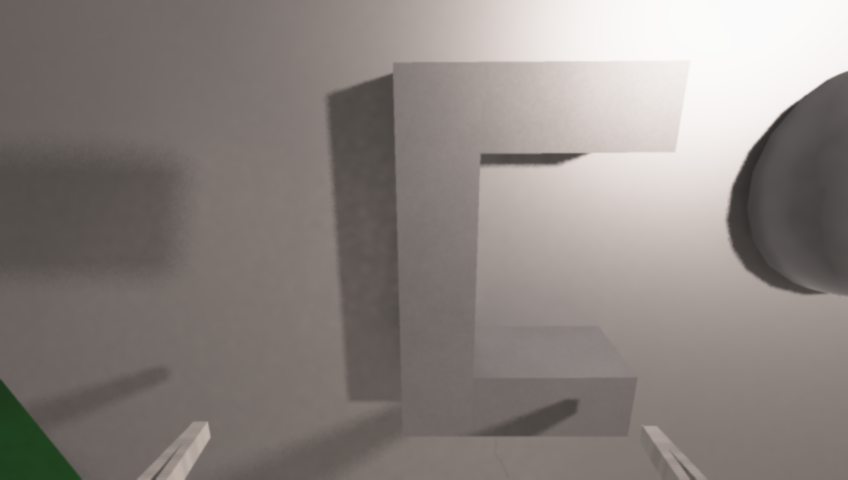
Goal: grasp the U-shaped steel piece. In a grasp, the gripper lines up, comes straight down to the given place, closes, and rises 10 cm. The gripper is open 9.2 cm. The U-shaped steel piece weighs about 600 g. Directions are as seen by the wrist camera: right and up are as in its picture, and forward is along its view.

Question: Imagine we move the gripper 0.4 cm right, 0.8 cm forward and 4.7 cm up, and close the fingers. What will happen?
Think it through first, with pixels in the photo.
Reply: Open fingertips: (243, 212) and (641, 215)
Their height above the table: 1.9 cm
Way in: clear.
The fingers overlap it by 0.6 cm from their tips.
Width at the pads: 1.7 cm
Once gripped, the pads press on it head-on.
Weight: about 600 g
Center of mass: (490, 255), 1.8 cm horizontally from the middle of where it's gripped
The pads can hold that.
Answer: It's held firmly, and lifts cleanly.
